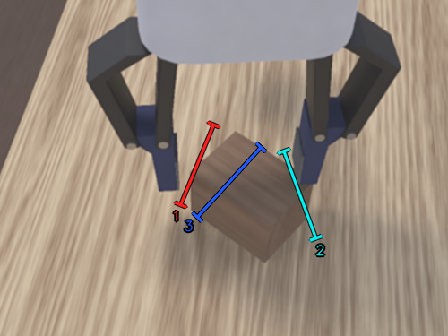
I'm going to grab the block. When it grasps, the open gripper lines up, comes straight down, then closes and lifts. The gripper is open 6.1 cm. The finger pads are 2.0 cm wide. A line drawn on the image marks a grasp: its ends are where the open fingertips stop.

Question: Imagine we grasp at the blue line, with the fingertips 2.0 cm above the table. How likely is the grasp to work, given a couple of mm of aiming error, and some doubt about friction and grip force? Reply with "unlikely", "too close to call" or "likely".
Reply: likely
